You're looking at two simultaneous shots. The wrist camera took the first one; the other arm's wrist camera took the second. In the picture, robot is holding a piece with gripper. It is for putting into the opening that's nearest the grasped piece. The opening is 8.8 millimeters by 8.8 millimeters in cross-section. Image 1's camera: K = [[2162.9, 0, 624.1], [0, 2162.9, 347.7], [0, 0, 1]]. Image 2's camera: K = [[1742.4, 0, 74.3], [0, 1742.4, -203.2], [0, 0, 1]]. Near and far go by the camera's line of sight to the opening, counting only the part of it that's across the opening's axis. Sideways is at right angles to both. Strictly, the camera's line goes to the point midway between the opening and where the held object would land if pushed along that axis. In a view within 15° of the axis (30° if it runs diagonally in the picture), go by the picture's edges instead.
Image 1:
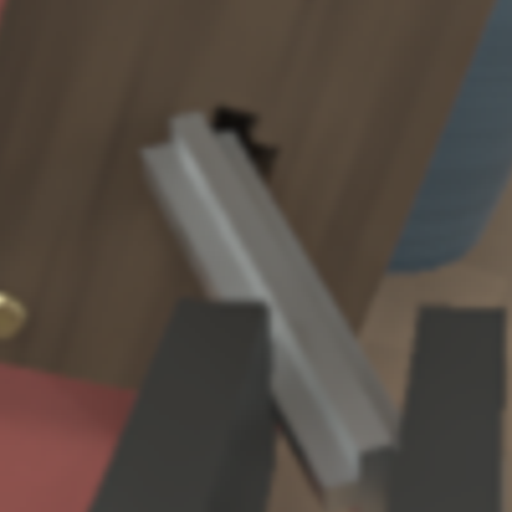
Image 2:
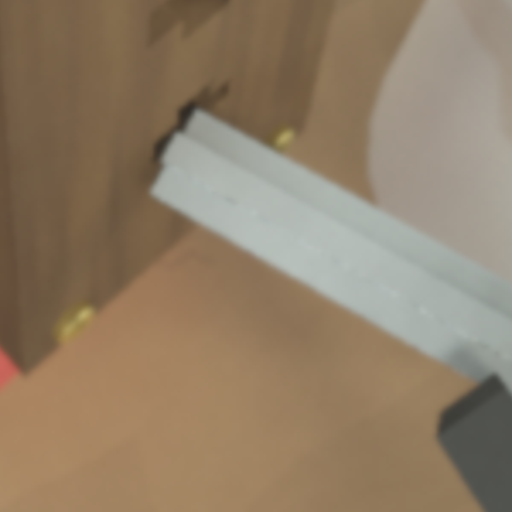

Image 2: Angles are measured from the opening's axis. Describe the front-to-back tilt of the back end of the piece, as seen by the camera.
Leaning away from the camera

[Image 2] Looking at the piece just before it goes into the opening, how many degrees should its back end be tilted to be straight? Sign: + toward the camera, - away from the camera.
+4.5°

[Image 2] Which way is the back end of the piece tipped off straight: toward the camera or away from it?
The back end is tipped away from the camera.

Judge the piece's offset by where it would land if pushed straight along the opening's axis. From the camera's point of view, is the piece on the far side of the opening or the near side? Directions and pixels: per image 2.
The near side

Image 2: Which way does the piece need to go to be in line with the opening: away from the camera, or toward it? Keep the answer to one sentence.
It needs to go away from the camera.

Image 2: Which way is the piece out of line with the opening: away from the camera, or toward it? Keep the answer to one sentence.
It is out of line toward the camera.

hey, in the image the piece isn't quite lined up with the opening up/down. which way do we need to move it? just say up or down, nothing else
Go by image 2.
up

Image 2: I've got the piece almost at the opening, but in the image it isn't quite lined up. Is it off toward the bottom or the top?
bottom

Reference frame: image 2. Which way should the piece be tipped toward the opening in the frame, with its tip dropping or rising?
rising

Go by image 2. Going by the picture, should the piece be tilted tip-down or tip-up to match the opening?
tip-up

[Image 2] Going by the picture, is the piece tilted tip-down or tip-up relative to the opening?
tip-down
